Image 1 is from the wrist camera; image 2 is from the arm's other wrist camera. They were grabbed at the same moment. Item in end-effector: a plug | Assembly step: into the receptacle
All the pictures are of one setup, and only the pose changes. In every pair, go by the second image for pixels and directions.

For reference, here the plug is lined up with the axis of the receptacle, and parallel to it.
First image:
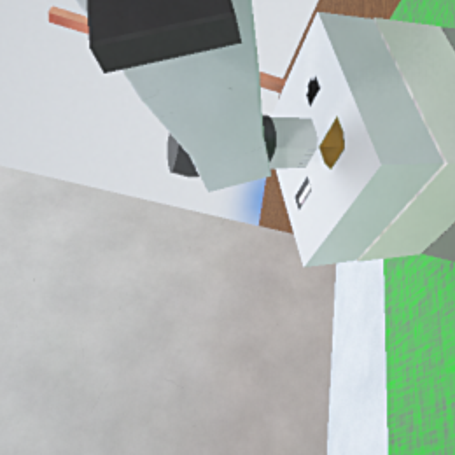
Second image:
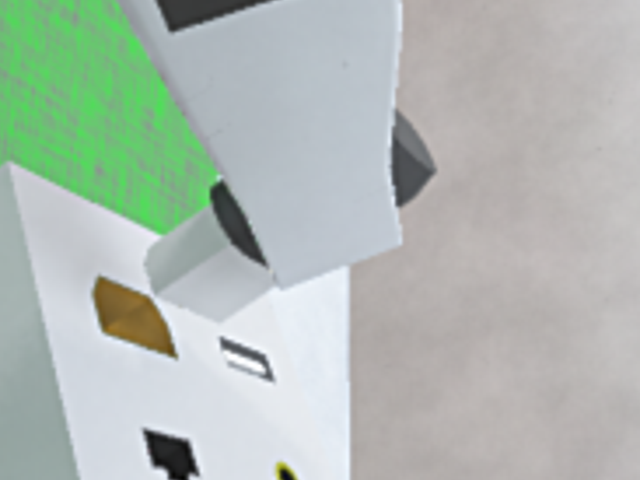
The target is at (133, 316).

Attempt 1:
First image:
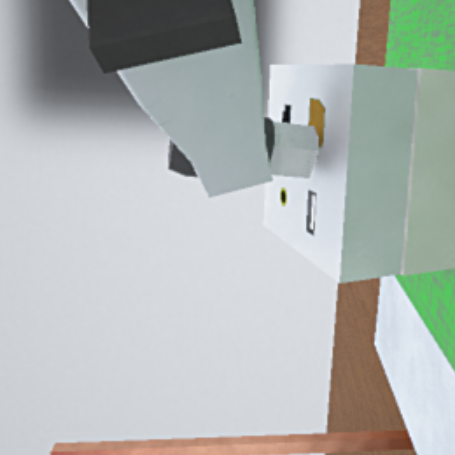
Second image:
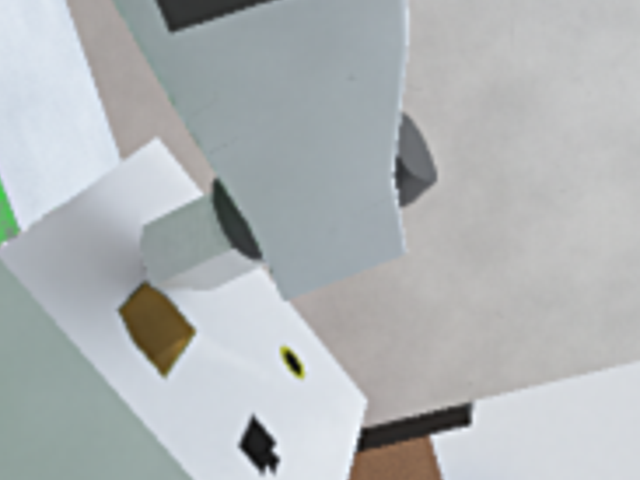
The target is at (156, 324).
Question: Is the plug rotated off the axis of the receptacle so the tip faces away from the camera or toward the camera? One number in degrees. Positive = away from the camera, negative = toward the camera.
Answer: 4.3
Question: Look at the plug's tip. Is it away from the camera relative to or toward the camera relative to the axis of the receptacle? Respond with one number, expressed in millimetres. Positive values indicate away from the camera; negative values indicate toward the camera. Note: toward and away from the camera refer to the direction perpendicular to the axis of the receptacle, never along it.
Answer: 10
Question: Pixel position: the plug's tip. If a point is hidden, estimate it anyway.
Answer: (171, 259)

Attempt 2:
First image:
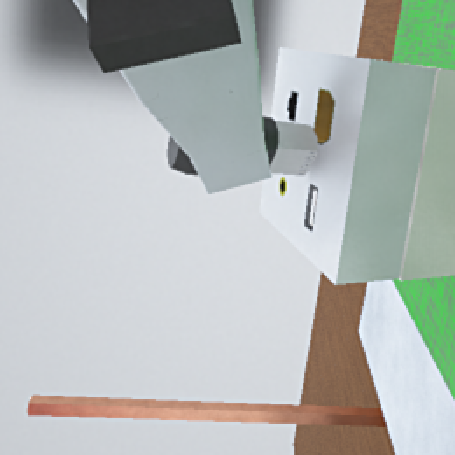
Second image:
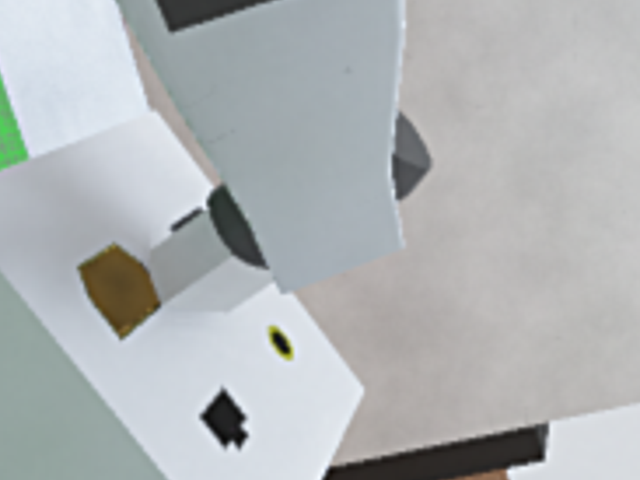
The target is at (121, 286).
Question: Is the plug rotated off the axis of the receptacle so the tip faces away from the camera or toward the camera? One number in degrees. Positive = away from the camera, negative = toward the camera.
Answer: 3.2
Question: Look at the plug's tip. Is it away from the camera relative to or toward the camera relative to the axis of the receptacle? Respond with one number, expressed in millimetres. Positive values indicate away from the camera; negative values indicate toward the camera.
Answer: 16
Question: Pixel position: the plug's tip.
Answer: (184, 282)

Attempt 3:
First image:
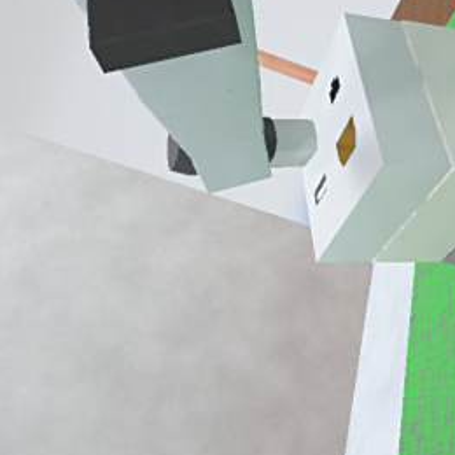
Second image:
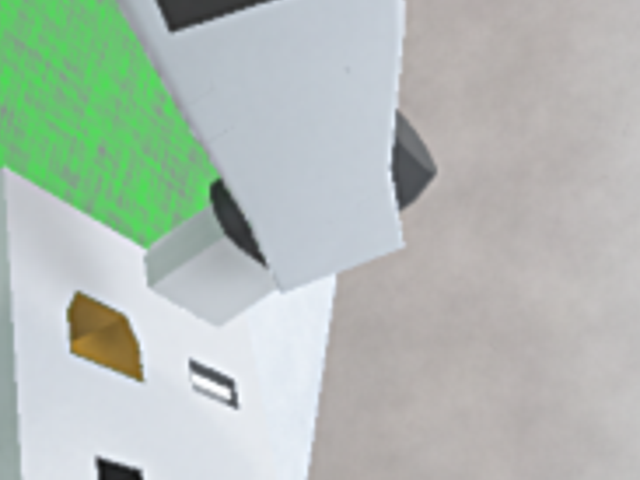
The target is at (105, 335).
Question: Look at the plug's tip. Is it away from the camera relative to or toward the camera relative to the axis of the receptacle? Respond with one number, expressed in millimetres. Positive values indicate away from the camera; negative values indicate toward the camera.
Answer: 1
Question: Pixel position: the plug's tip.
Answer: (178, 285)
